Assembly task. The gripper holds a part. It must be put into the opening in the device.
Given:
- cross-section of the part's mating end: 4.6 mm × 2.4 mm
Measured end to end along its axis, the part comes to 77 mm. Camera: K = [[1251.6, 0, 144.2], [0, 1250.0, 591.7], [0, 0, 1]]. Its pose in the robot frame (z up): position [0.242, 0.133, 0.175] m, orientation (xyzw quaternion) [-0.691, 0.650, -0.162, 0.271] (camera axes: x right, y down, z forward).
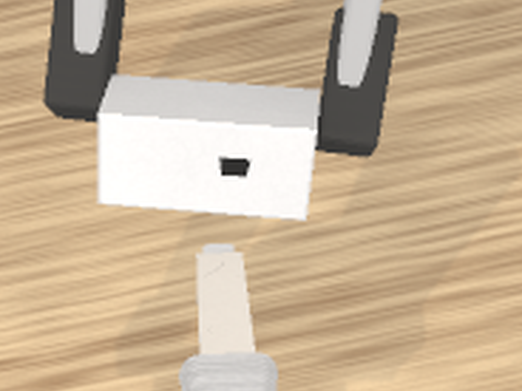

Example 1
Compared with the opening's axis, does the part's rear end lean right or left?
Right
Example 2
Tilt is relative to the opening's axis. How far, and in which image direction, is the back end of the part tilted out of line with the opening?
5.9° to the right
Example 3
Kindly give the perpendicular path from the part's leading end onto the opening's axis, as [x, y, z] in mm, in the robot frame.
[0.5, -1.2, 2.7]
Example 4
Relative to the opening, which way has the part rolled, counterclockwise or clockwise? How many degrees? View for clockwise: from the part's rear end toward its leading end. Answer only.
Counterclockwise, 4.6°
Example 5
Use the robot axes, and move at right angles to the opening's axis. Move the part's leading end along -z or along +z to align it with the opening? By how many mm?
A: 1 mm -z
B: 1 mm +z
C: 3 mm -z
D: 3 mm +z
D
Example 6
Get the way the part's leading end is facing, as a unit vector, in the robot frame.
[0.96, 0.12, -0.25]
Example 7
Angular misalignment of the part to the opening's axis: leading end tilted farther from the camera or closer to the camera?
Farther
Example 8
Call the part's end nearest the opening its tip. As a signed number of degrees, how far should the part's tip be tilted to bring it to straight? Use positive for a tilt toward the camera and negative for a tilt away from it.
+5.6°
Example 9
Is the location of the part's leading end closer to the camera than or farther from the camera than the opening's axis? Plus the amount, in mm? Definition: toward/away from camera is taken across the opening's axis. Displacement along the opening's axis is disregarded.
Farther, 3 mm
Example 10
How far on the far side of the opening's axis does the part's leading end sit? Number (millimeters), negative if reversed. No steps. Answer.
3
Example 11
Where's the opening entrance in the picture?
[234, 167]
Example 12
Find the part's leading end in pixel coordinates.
[217, 247]
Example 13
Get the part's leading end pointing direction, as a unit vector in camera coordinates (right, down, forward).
[0.01, -0.63, 0.77]
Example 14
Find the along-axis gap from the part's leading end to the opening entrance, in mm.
21 mm
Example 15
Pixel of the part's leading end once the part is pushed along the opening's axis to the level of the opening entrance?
[228, 183]
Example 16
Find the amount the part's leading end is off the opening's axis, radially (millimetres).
3 mm
